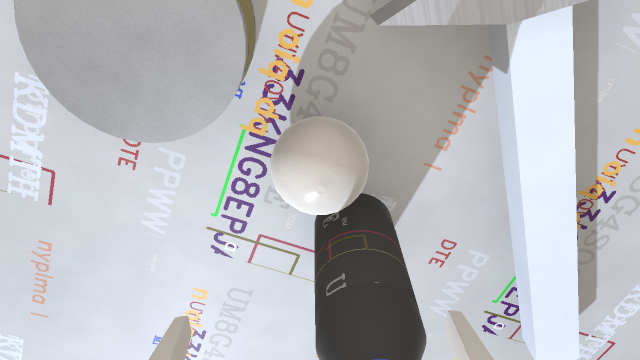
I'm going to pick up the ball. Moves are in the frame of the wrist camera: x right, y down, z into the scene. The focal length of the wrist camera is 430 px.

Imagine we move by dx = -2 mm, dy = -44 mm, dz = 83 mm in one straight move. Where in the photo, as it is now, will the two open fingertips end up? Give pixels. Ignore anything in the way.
(239, 171) and (391, 168)

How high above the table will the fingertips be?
24 mm

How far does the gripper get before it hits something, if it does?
All the way

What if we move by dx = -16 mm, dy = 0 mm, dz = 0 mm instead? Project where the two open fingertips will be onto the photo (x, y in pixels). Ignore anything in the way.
(131, 324) and (388, 318)

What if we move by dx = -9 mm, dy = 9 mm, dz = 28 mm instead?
(188, 323) and (395, 318)

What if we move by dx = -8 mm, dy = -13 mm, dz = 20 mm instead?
(184, 264) and (405, 260)

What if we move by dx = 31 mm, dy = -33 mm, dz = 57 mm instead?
(306, 197) and (480, 194)
